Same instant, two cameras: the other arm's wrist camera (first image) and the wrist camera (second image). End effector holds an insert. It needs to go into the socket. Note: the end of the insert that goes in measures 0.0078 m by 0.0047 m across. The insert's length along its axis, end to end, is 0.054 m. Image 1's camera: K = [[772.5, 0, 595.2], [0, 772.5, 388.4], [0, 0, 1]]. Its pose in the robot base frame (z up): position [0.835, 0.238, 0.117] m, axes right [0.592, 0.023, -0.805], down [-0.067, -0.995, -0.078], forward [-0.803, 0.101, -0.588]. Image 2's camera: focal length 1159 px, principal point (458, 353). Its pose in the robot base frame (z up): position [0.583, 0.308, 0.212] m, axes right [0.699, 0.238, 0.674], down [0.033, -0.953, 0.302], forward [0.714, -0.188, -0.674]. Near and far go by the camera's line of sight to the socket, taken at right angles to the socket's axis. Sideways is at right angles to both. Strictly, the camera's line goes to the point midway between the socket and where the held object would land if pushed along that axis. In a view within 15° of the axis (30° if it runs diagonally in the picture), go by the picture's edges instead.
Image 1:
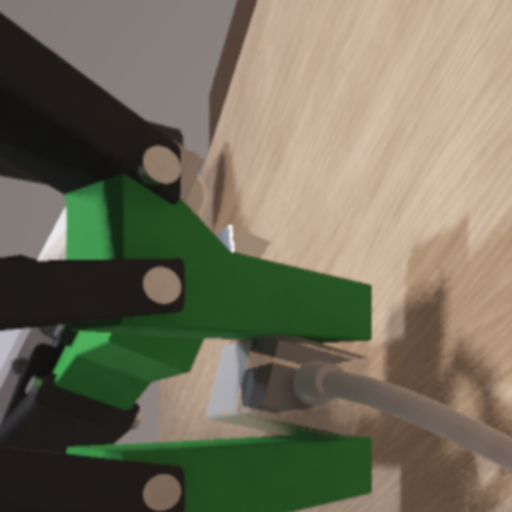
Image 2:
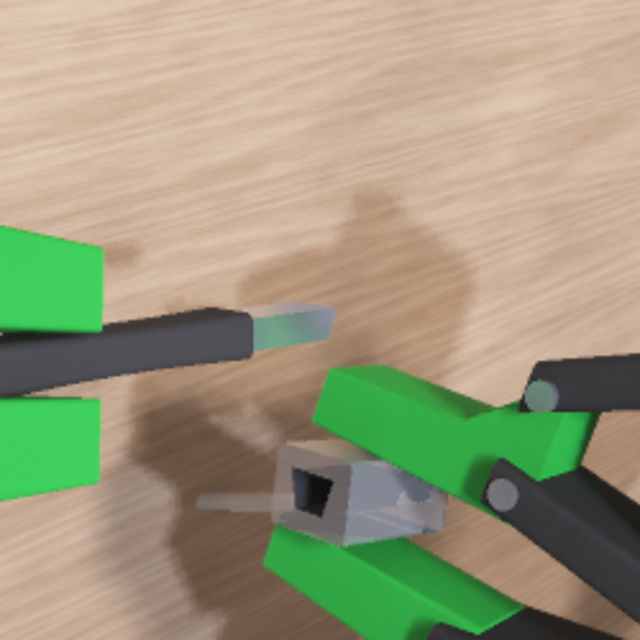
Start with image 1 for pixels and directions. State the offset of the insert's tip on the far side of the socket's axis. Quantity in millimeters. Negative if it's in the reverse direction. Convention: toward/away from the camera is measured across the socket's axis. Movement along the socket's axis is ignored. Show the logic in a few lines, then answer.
Image 1: tip at (248, 244), socket at (264, 392)
Image 2: tip at (316, 320), socket at (310, 493)
Let g be the gap along the axis, d the offset away from image 1's camera, and s the offset downward in image 1
s ≈ -24.6 mm
In image 1 it looks -2.5 mm out along the axis: 0.3 g - 0.92 d - 0.27 s = -2.5
In image 2 it looks -3.1 mm out along the axis: 0.74 g + 0.36 d + 0.57 s = -3.1
Solving: g = 8.6 mm, d = 12.7 mm
Answer: 12.7

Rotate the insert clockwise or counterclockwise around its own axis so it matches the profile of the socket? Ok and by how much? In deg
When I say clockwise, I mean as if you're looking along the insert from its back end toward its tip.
Clockwise, 1 degree
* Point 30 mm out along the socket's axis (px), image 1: (216, 401)
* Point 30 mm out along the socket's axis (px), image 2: (140, 512)
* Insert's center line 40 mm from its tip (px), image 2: (73, 354)
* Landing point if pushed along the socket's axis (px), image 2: (359, 322)
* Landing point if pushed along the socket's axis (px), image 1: (263, 234)

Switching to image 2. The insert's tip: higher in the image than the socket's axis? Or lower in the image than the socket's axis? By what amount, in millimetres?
Higher, 25.2 mm

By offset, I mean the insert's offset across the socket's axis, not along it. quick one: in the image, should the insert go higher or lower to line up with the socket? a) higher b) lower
b
